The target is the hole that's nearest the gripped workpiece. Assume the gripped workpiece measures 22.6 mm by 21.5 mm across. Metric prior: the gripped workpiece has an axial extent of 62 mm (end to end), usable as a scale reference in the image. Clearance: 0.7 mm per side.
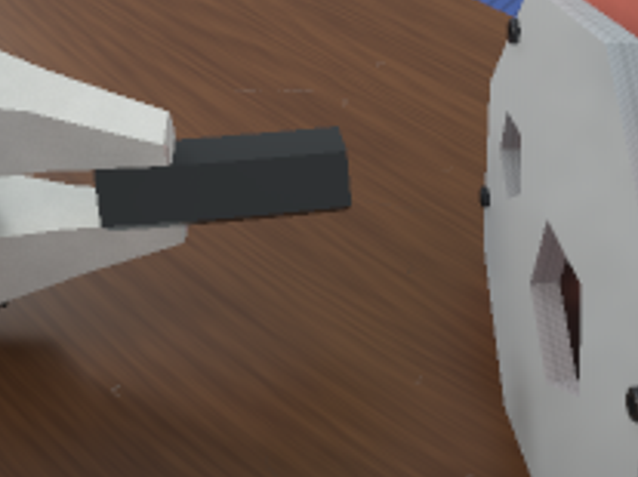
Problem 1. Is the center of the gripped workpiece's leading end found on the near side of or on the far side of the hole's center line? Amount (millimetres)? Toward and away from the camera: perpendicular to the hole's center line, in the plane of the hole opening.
Hard to tell from this view: somewhere between 9.0 mm to the near side and 6.0 mm to the far side. I'd look again from closer, or from another side.

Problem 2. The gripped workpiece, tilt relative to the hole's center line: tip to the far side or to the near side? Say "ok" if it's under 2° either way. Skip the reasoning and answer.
far side

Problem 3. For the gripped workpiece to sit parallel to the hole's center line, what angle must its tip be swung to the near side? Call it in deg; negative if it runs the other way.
4.4

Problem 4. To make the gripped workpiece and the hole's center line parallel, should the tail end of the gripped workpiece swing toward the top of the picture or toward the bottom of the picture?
up

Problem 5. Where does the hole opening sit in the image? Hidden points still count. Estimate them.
[511, 157]

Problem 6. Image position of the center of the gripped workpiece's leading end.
[344, 171]

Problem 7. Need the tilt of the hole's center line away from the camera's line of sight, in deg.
76.3

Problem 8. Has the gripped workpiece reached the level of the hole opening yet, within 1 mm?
no

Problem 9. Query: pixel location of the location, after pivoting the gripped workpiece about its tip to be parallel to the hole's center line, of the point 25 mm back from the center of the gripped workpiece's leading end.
[246, 173]
